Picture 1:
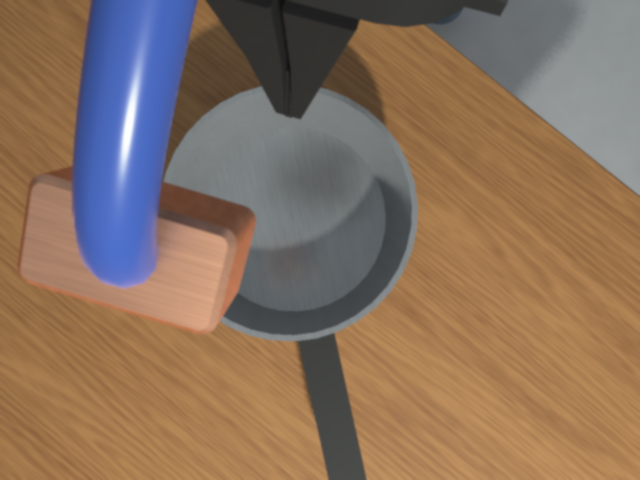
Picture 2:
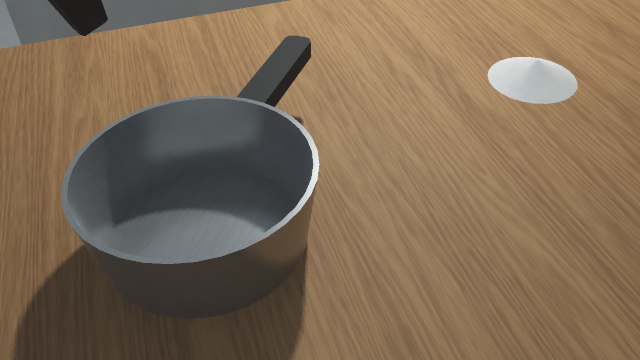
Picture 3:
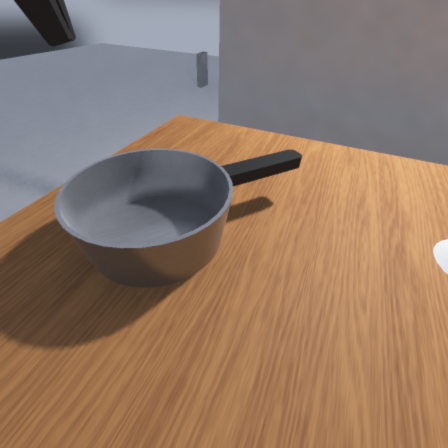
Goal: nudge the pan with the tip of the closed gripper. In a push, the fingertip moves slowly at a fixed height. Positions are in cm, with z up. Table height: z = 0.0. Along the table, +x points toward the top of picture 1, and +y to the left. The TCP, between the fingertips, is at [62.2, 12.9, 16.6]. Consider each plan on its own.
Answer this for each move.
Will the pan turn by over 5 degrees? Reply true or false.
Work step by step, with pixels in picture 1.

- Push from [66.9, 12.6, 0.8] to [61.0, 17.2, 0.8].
Center of mass: [293, 224]
Path: [307, 99] to [240, 185]
Looking along the push, its line passes 4.7 cm right of the center of mass.
Pushing on the right turns it counterclockwise.
Answer: true

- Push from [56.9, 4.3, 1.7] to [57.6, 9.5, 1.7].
Center of mass: [293, 224]
Path: [432, 244] to [354, 233]
The line of the push goes through the center of mass.
That leaves almost no lever to turn it.
Answer: false
